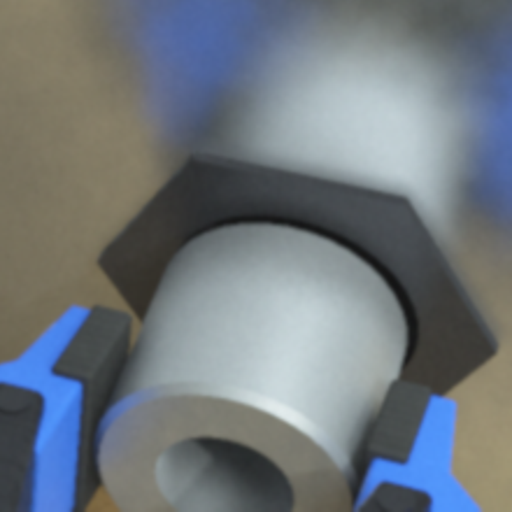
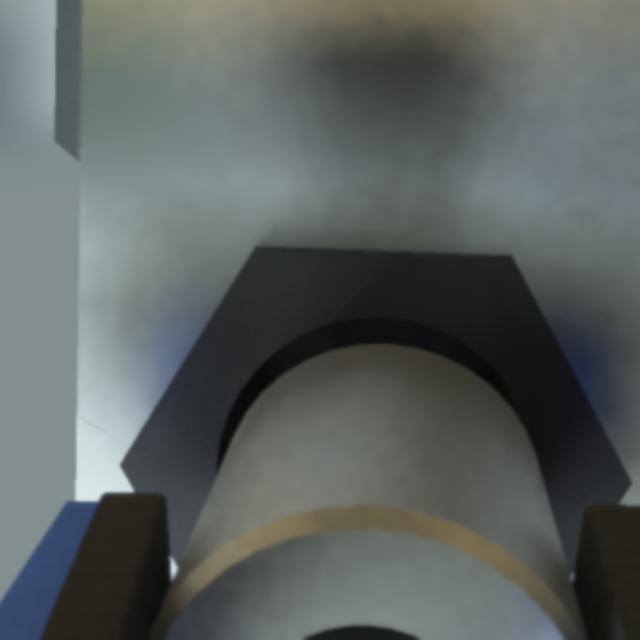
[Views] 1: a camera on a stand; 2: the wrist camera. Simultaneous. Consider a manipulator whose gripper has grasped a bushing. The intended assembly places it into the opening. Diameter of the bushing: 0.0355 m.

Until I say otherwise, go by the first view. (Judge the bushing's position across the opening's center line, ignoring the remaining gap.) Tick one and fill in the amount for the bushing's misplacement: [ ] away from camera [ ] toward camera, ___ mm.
Toward camera, 0.7 mm
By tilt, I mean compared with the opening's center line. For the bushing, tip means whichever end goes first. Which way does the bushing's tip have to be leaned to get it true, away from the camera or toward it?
Toward
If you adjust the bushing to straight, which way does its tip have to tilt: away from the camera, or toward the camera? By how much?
Toward the camera, 3.7 degrees
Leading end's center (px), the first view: (282, 318)
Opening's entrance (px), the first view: (293, 307)
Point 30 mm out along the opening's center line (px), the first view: (225, 488)
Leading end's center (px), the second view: (381, 496)
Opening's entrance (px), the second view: (375, 474)
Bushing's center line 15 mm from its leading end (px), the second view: (374, 598)
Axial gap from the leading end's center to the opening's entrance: 2.9 mm
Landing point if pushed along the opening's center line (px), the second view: (381, 481)
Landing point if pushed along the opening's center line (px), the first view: (288, 302)
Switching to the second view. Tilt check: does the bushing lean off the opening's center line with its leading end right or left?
Right
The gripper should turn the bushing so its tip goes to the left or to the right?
So the tip goes to the left.
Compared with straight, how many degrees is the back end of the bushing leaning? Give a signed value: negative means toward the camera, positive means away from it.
+3.3°
